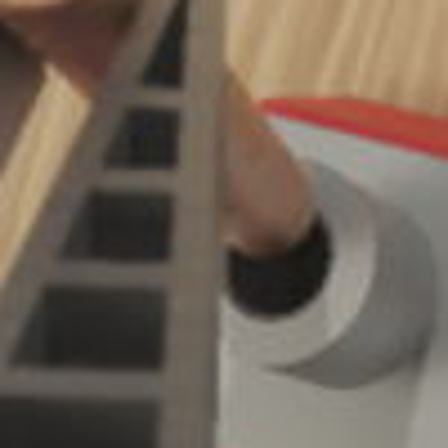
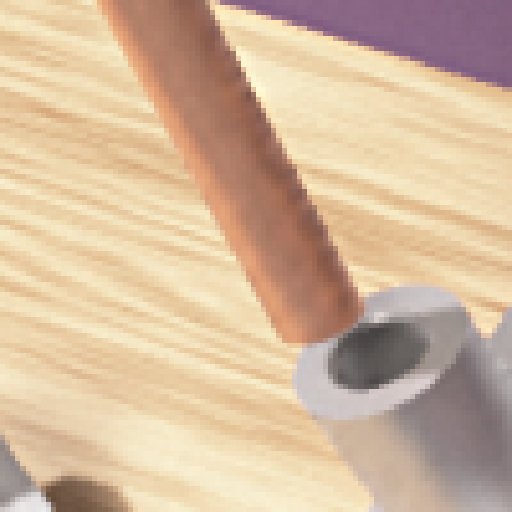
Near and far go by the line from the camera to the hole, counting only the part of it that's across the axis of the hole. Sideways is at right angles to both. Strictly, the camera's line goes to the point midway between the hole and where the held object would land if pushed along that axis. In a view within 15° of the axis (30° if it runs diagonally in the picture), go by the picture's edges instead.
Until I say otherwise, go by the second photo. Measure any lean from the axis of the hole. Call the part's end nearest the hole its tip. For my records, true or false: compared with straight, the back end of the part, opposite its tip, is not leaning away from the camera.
False
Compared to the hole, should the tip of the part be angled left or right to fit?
Right.
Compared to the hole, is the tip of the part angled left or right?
Left.
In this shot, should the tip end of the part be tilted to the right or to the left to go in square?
It should be tilted to the right.
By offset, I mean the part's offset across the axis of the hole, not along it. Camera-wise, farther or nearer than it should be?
Farther
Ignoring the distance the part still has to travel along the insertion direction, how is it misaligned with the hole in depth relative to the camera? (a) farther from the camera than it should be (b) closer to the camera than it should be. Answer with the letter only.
a
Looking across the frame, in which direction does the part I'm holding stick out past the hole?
To the left.
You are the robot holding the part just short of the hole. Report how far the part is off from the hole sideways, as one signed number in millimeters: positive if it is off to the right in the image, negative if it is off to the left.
-3.2 mm
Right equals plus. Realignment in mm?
3.2 mm
